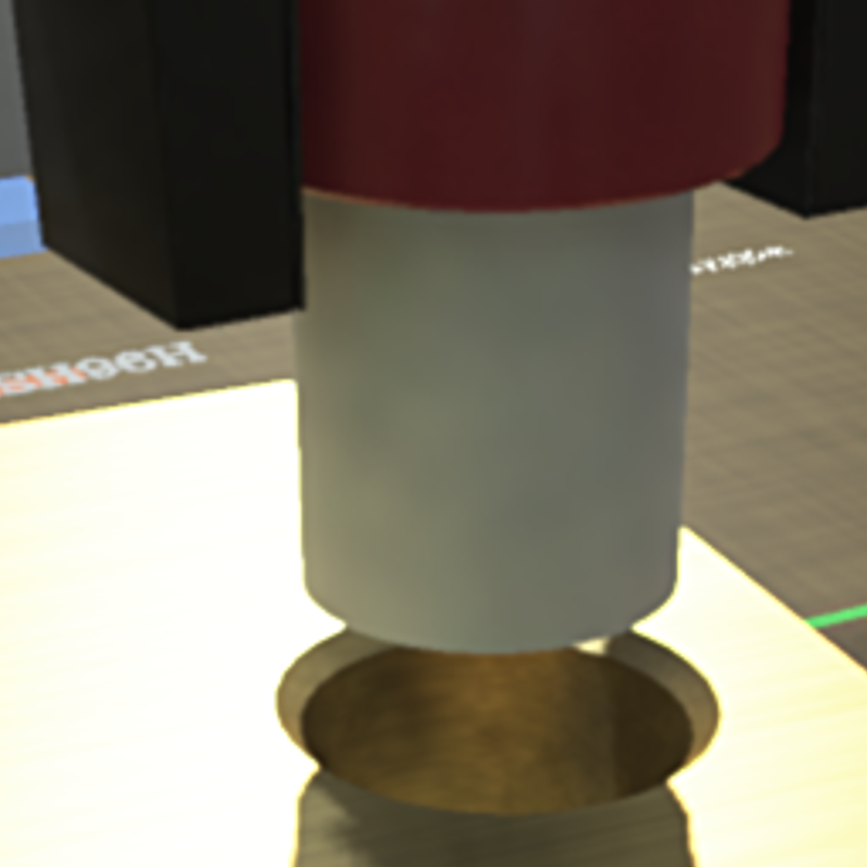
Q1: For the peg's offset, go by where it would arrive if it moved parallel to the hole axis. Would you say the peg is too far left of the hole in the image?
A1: Yes
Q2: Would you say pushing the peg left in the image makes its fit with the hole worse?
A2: Yes
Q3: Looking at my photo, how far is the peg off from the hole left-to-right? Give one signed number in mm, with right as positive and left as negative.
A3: -1 mm
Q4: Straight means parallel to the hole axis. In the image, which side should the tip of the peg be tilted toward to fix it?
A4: Left
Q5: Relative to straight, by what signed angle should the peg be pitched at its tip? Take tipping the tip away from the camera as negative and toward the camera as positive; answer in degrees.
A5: -2°
